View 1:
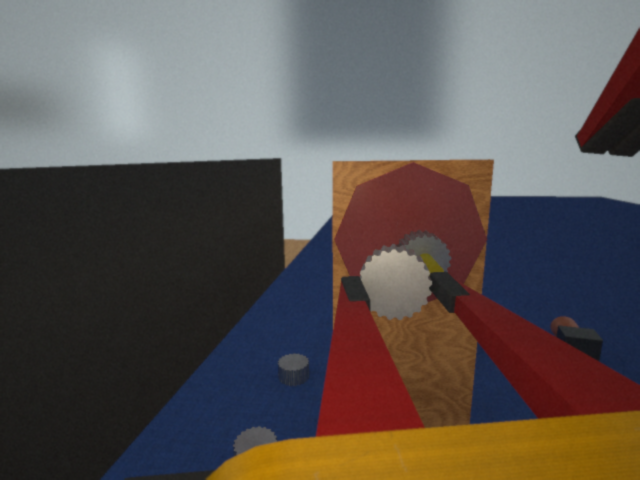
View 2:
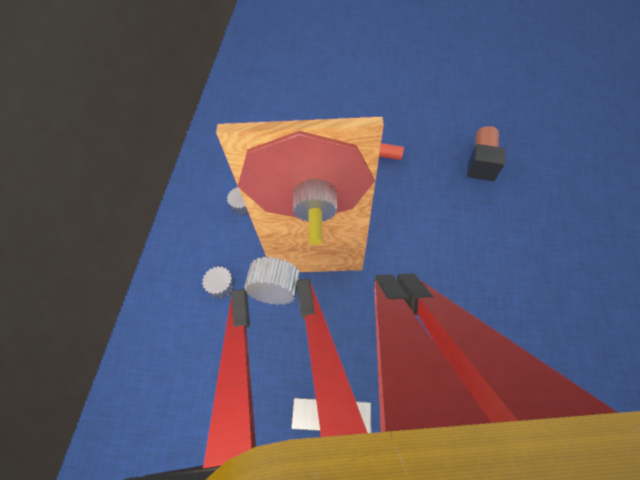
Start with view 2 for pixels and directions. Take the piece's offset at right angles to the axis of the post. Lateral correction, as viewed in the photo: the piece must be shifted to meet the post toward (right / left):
Right
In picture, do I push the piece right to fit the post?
Yes
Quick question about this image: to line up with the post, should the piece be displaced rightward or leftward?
It should be displaced rightward.
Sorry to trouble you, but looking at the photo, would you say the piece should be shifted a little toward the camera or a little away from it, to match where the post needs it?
away
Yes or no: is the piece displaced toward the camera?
Yes
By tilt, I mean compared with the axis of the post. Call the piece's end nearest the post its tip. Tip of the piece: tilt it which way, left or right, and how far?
8.6° to the left
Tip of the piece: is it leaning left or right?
Right.
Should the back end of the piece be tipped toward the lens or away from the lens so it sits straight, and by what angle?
Away from the lens, 4.9°
